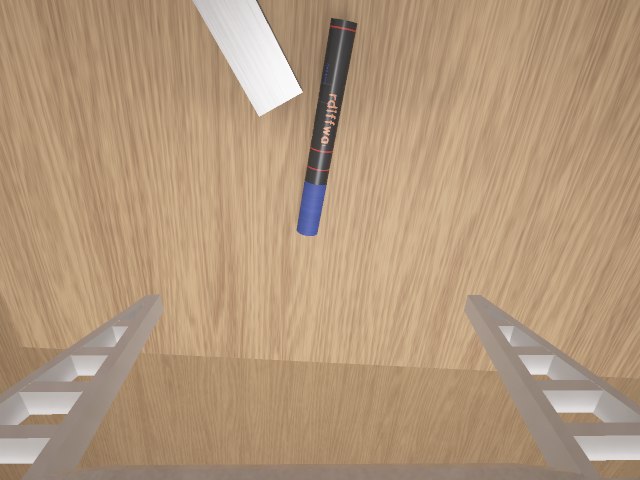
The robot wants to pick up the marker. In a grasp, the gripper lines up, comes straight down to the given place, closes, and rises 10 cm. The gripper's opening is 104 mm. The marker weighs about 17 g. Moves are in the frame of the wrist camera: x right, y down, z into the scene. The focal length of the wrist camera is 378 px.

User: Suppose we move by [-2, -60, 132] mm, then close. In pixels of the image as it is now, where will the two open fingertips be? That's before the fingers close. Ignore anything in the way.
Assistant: [238, 183] and [389, 184]

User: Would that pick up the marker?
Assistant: No

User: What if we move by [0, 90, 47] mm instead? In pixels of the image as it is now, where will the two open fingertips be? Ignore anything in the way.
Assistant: [204, 478] and [426, 477]

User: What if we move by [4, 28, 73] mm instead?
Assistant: [226, 332] and [420, 331]

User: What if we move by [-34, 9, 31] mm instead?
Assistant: [112, 310] and [357, 311]

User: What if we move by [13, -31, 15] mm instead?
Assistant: [212, 213] and [484, 214]

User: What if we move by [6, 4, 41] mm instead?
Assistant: [212, 296] and [443, 296]

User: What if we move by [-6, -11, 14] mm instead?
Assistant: [160, 266] and [434, 266]

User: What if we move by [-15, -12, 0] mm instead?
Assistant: [117, 267] and [421, 268]

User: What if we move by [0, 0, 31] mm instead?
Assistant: [192, 290] and [437, 290]
